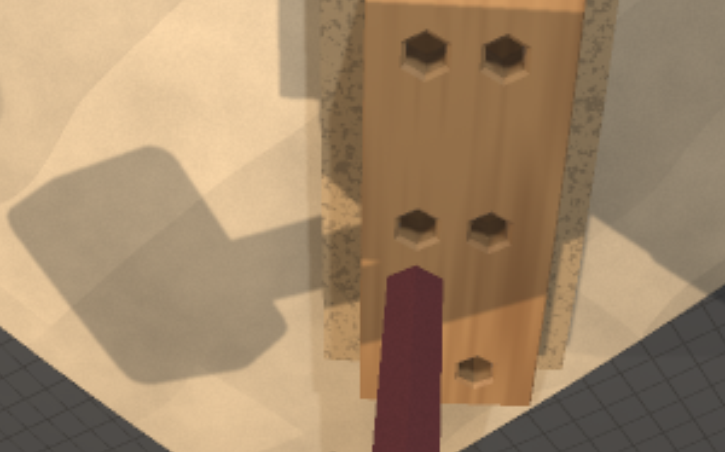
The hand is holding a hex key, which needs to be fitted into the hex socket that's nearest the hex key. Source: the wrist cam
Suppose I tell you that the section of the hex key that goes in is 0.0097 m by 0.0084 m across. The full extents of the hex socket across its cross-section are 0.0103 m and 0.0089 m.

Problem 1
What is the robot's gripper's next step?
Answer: It's lined up and straight, so slide it straight in.
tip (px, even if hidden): (414, 287)
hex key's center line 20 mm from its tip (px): (410, 378)
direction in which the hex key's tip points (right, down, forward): [0.04, -0.49, 0.87]
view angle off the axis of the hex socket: 26°
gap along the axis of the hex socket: 80.0 mm
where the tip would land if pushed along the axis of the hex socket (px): (426, 56)
